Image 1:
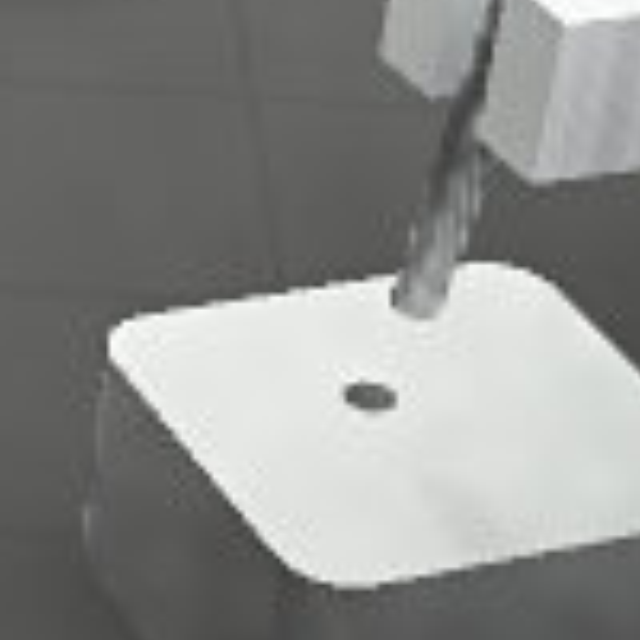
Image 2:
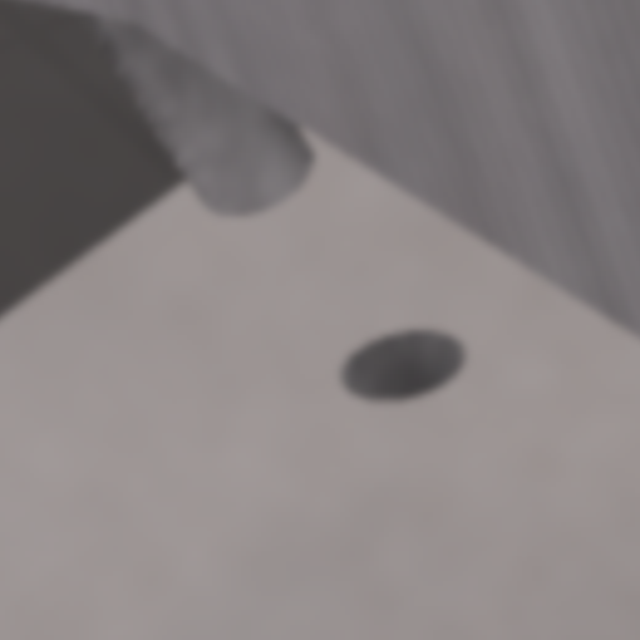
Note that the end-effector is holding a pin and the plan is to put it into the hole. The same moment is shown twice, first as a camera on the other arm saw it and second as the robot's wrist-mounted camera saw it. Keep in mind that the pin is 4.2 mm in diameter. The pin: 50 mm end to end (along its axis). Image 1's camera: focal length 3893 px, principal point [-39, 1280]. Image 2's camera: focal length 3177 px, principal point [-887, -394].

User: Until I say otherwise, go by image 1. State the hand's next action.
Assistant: Tilt the pin's back end 7° left and 10° farther from the camera, pivoting on its lower end. Move the pin 2.3 mm left and 2.5 mm farther from the camera. Then push it straight in.
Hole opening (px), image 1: [369, 397]
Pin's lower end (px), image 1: [415, 301]
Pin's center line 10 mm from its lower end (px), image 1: [451, 199]
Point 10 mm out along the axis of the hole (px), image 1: [389, 284]
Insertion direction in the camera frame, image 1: [-0.08, 0.72, 0.69]
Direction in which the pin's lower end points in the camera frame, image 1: [-0.17, 0.57, 0.81]
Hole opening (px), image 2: [402, 365]
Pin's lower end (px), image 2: [256, 173]
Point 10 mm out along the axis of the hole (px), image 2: [312, 129]
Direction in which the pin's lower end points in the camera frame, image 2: [0.56, 0.78, 0.28]
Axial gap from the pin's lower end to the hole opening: 10.2 mm
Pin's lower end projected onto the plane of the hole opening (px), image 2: [350, 418]
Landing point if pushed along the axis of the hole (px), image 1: [395, 418]
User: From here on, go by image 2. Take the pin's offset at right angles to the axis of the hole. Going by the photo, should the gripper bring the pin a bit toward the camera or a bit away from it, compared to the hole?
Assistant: A bit away from the camera, 2.4 mm.
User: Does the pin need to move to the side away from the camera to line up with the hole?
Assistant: Yes
